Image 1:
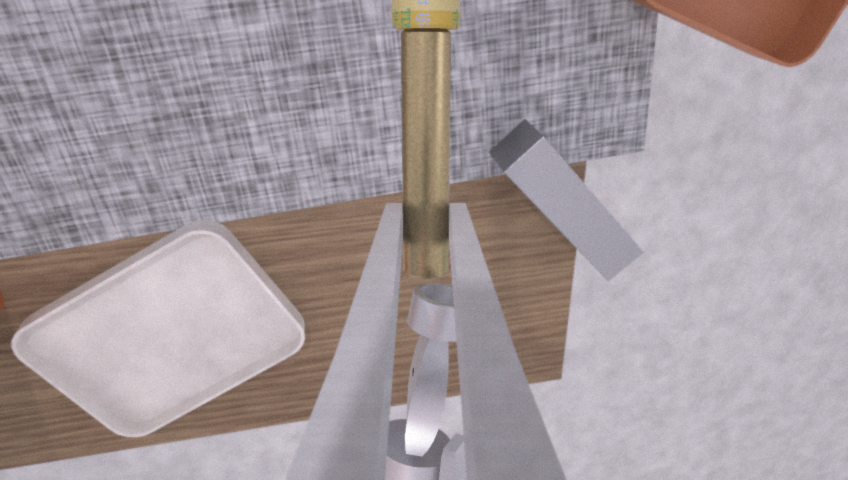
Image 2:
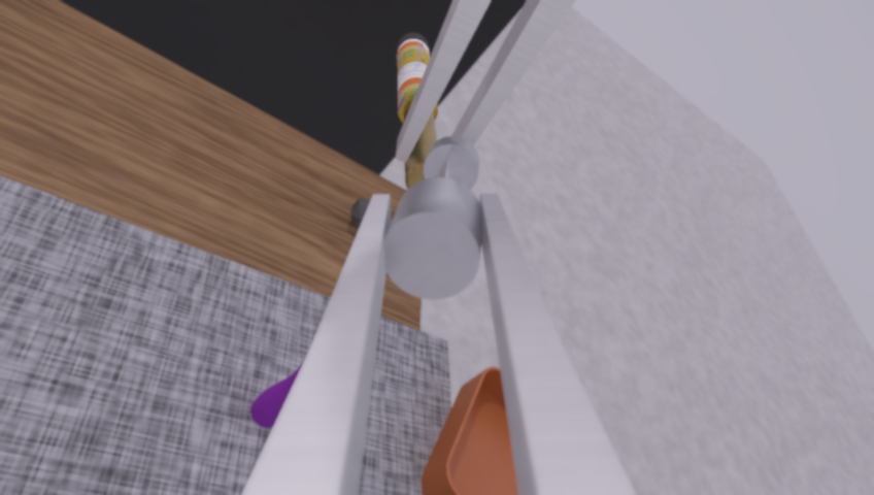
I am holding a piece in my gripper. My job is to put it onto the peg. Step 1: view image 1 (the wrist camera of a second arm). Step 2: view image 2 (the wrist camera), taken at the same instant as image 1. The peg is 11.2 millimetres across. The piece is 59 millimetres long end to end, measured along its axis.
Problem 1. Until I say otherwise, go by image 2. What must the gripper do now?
Tilt the piece's tail end 8 degrees to the right and 7 degrees away from the viewer, pivoting on its leading end. Move the piece 0.93 cm to the left and 0.62 cm away from the viewer. Then slide it straight on.
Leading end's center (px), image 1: [445, 294]
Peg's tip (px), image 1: [425, 272]
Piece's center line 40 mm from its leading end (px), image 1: [414, 442]
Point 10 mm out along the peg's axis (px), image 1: [425, 309]
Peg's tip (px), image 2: [423, 181]
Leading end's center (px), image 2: [453, 161]
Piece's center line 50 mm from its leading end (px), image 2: [435, 237]
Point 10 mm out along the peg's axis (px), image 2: [425, 198]
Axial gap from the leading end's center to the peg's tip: 0.18 cm
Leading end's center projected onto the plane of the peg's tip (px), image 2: [452, 158]
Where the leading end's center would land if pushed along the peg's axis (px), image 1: [445, 287]
